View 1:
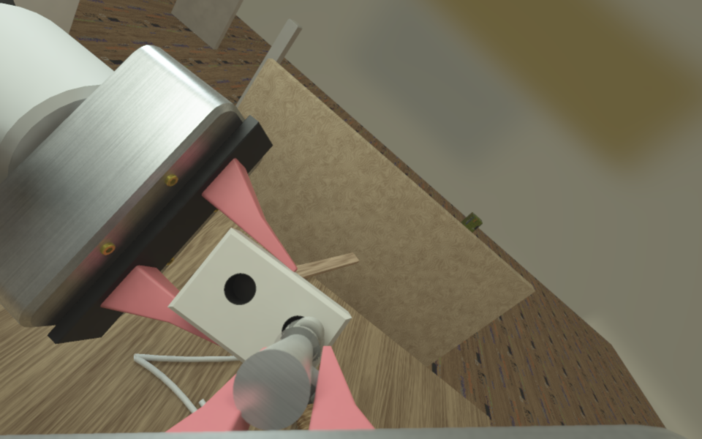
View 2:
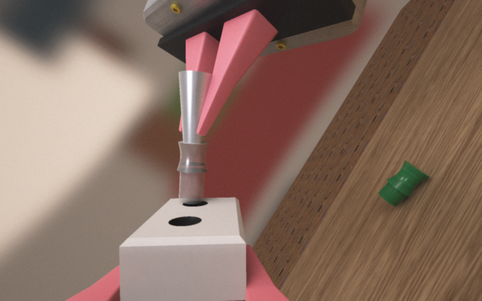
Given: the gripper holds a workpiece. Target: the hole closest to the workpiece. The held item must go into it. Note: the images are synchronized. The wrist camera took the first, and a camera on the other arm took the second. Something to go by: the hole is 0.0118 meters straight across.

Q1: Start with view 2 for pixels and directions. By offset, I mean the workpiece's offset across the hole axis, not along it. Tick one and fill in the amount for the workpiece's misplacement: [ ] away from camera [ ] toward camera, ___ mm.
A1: Away from camera, 3.9 mm
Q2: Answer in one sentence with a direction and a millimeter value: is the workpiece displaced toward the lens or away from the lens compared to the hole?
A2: It is displaced 3.9 mm away from the lens.
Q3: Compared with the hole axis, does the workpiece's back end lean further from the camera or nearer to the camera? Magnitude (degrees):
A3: nearer, 6°
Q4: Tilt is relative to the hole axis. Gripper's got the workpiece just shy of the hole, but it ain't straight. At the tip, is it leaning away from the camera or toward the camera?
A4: Away
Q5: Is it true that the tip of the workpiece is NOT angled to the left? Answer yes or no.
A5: no
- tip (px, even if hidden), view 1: (309, 332)
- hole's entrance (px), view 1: (297, 331)
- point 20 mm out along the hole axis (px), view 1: (294, 343)
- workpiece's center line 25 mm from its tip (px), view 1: (298, 348)
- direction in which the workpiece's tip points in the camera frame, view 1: [0.02, 0.11, 0.99]
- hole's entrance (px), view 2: (195, 203)
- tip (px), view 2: (191, 200)
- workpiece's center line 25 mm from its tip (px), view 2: (193, 148)
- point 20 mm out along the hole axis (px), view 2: (194, 160)
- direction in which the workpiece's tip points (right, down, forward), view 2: [-0.07, 0.99, 0.11]
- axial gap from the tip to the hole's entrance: 0.8 mm
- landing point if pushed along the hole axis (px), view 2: (191, 201)
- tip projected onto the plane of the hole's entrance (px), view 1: (309, 331)
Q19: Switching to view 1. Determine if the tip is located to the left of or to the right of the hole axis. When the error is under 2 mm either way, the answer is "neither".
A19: right
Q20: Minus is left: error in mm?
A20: 4.3 mm
